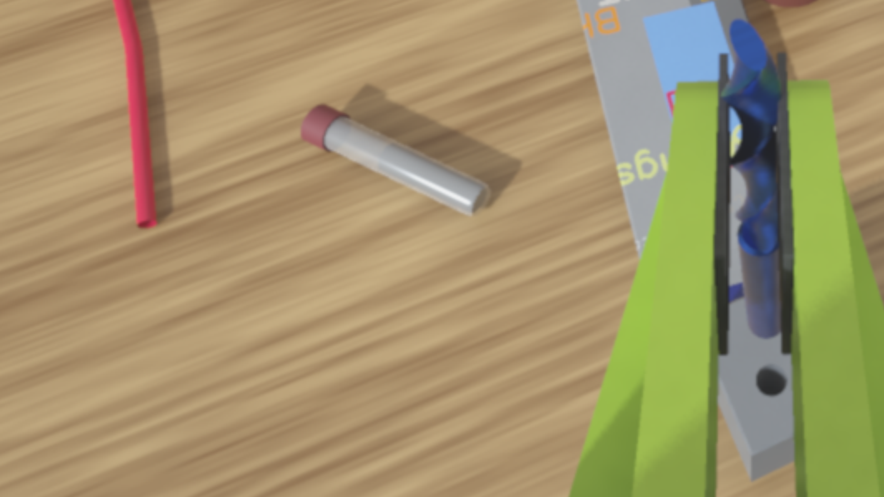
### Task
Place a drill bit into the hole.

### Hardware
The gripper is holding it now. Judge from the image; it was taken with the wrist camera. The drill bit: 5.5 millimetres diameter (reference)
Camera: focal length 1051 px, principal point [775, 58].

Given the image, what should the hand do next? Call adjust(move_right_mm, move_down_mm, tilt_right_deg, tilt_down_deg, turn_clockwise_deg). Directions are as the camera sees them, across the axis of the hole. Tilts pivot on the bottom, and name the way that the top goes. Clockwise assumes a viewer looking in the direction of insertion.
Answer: adjust(1.3, -4.0, 2, 0, 0)
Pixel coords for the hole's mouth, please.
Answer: [771, 380]
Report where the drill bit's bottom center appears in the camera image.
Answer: [766, 321]
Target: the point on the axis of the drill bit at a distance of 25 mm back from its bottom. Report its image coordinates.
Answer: [762, 260]
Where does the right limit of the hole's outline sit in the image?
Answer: [787, 380]
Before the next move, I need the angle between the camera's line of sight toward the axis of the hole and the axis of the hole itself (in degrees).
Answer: 14.2
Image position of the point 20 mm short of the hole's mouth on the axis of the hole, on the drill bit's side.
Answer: [772, 350]
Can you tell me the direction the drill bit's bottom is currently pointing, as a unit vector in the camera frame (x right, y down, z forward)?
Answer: [0.01, 0.52, 0.85]
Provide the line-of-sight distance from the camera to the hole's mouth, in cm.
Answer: 20.7 cm
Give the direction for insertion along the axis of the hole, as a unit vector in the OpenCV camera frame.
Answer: [-0.01, 0.52, 0.86]
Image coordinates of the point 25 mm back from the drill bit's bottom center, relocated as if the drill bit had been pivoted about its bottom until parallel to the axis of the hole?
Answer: [767, 260]
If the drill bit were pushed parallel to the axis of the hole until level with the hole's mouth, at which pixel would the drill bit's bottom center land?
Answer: [764, 401]
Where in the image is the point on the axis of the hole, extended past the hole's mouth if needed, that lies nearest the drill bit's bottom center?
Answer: [775, 294]
